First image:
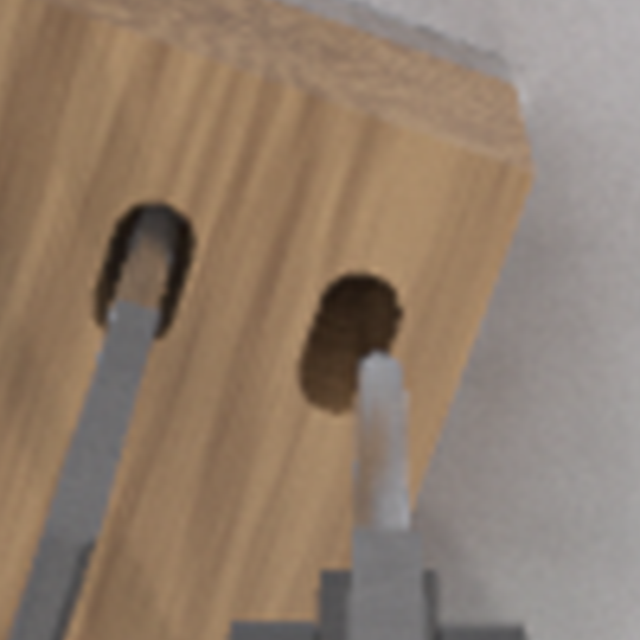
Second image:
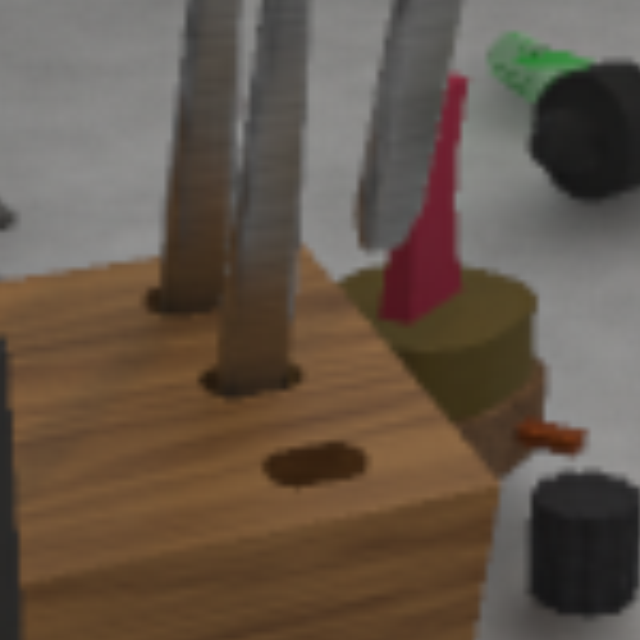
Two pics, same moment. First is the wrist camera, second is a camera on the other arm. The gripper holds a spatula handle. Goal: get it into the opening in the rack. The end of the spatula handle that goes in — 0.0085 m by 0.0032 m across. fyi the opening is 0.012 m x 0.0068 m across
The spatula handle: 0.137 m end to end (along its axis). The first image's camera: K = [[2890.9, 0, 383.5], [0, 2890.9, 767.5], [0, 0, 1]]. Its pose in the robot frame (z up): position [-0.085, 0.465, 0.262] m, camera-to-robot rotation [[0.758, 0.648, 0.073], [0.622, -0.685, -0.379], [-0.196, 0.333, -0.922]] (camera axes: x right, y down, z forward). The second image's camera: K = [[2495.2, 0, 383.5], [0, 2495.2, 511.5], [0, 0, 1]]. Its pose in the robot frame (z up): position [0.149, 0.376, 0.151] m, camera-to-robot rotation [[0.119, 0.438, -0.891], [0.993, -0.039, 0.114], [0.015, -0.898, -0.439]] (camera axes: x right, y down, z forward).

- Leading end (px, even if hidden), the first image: (380, 403)
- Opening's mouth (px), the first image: (349, 343)
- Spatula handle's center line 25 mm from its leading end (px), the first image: (379, 482)
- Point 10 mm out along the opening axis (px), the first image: (347, 379)
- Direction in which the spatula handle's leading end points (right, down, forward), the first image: [0.00, -0.32, 0.95]
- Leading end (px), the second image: (381, 245)
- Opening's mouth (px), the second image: (315, 464)
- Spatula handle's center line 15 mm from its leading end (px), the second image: (407, 108)
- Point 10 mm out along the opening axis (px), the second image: (324, 387)
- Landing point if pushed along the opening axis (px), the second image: (353, 464)
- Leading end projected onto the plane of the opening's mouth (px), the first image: (380, 303)
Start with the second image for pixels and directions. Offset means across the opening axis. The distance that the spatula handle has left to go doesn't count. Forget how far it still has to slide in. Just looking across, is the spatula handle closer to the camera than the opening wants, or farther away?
farther away
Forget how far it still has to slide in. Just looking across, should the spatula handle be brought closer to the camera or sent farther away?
closer
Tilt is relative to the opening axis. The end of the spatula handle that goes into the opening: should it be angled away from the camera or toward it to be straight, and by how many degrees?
Away from the camera, 4°
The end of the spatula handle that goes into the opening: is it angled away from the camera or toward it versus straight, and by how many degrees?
Toward the camera, 4°
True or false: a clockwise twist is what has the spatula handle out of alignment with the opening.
False
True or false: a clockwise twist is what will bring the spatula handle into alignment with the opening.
True
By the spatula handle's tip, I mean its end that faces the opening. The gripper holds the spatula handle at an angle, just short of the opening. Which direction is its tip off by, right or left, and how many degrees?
Left, 3 degrees
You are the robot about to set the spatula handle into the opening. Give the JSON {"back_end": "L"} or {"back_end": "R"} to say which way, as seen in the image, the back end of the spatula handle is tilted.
{"back_end": "R"}
